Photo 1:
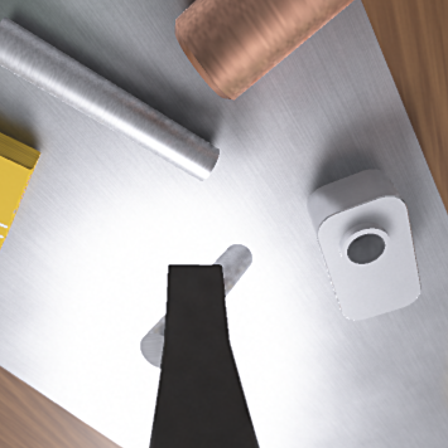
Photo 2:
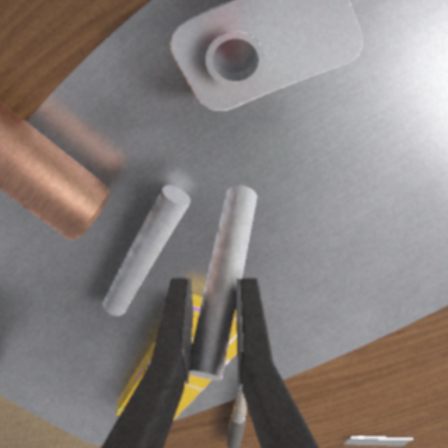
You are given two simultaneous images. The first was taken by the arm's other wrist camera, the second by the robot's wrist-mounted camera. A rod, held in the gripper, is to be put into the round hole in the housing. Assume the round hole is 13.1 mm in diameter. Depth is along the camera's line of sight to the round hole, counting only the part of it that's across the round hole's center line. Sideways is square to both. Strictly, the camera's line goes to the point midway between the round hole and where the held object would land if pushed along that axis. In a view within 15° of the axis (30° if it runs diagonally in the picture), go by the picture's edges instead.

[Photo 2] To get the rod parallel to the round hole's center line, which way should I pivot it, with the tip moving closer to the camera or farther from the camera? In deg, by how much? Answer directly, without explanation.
24° farther
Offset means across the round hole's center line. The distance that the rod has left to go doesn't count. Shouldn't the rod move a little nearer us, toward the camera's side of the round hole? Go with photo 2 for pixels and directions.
Yes
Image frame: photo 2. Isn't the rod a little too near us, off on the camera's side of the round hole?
No
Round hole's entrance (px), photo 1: (366, 249)
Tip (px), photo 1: (238, 257)
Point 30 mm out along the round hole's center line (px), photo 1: (394, 308)
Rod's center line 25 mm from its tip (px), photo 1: (211, 288)
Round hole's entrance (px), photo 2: (235, 60)
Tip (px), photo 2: (241, 194)
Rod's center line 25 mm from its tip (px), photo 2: (227, 261)
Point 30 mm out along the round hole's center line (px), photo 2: (239, 81)
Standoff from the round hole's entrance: 0.0024 m
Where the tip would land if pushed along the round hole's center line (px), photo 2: (241, 191)
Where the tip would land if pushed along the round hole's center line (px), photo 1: (238, 252)
